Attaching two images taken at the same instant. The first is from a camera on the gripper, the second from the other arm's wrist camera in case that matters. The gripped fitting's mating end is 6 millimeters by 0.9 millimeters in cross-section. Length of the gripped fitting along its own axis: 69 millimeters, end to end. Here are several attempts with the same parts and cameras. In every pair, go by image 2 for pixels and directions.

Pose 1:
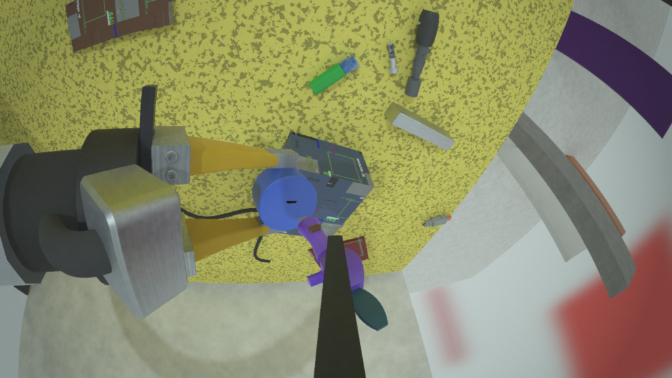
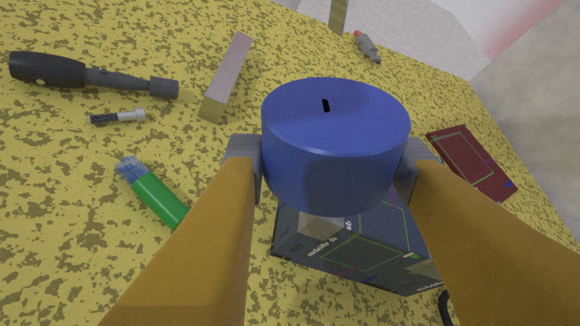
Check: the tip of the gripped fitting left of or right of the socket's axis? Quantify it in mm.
0.0 mm
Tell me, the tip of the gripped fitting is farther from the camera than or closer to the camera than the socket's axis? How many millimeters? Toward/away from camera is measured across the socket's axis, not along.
0.1 mm farther
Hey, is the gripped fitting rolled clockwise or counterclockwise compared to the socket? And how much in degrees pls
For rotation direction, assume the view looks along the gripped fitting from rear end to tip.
17 deg counterclockwise
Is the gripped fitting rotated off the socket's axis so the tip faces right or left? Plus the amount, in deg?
2 deg left
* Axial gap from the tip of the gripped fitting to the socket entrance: 17.1 mm

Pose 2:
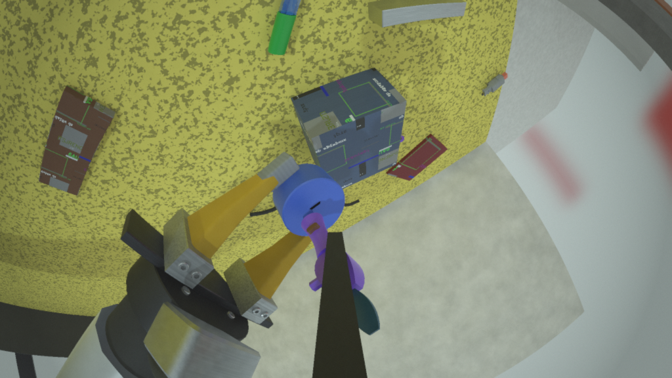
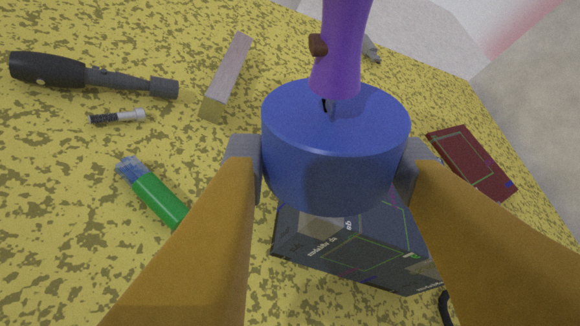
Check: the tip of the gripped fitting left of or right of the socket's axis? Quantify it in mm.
1.1 mm right
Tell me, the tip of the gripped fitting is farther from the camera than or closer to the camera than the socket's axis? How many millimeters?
5.4 mm closer
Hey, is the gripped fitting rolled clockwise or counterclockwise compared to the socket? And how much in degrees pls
6 deg counterclockwise
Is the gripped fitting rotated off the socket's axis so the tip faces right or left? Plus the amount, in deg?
1 deg left
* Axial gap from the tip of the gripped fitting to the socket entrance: 1.2 mm

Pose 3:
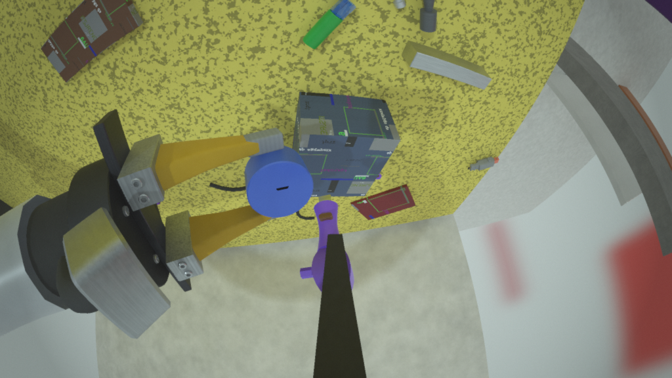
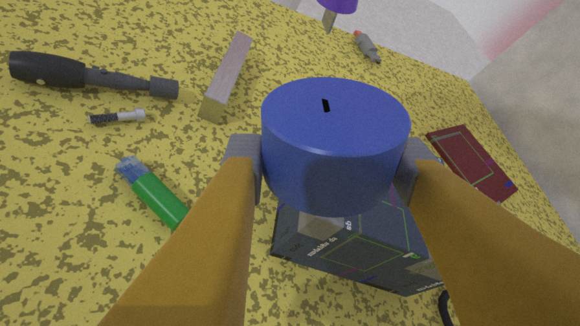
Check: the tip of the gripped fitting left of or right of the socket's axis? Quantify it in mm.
2.3 mm left
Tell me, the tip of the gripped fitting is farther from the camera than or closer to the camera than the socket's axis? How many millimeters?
18.4 mm farther
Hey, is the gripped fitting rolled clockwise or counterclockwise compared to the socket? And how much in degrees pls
13 deg counterclockwise
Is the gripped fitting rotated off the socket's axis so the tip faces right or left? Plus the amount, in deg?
13 deg left
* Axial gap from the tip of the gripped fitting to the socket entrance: 12.4 mm

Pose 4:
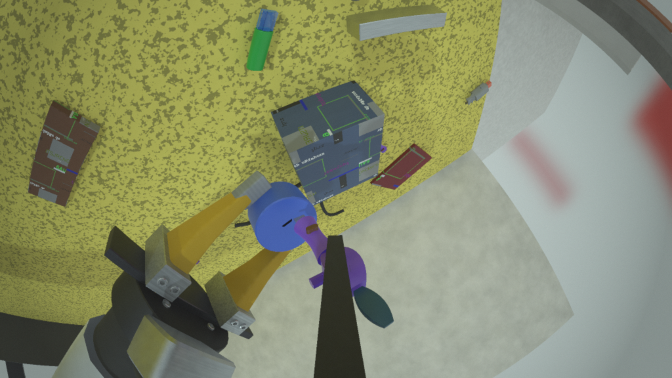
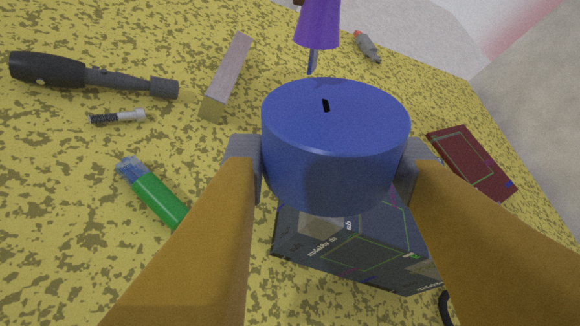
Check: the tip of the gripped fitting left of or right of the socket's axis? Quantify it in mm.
4.3 mm left
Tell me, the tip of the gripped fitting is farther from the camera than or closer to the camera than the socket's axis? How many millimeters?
6.2 mm farther
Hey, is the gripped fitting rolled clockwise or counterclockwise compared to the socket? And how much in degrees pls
21 deg clockwise
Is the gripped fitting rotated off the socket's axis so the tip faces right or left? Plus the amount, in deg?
3 deg left
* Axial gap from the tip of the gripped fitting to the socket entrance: 5.6 mm

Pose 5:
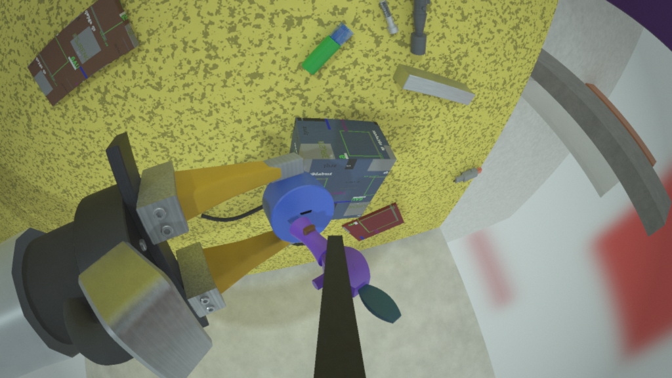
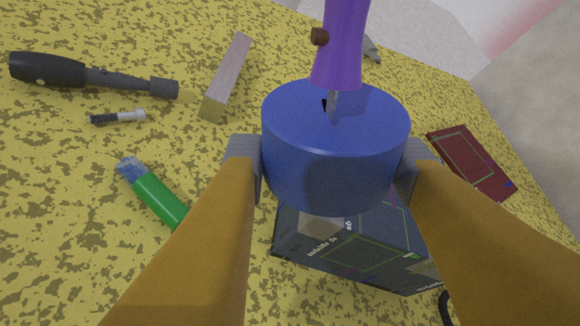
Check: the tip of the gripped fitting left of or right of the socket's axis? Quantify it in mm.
1.2 mm right
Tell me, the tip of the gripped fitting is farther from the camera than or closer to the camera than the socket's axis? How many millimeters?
8.2 mm closer
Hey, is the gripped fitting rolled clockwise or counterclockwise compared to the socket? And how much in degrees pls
2 deg counterclockwise
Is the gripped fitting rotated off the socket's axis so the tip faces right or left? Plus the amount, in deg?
1 deg left
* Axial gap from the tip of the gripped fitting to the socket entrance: 2.2 mm

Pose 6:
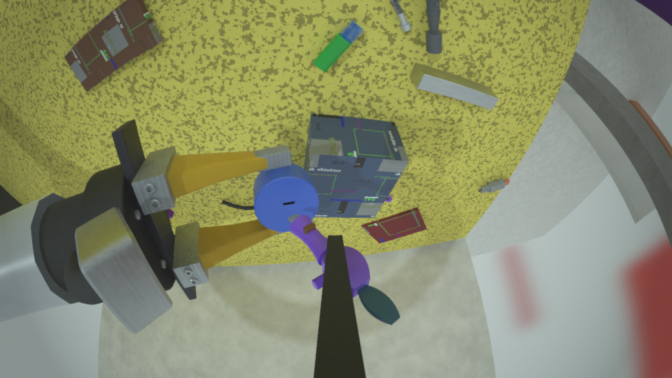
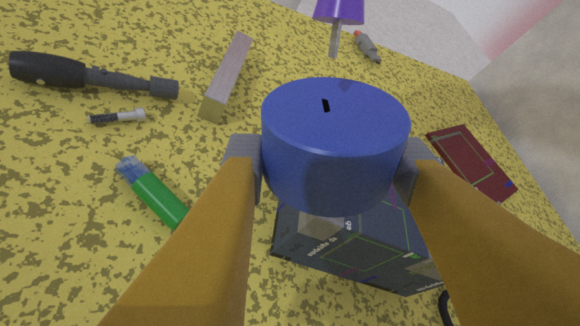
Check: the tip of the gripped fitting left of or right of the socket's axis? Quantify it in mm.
0.0 mm
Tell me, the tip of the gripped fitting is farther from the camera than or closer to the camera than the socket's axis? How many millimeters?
0.0 mm
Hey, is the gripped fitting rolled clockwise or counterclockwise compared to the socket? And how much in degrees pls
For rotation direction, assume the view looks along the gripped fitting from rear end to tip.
2 deg counterclockwise
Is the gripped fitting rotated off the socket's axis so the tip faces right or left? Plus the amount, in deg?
1 deg left
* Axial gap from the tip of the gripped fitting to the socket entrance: 11.7 mm
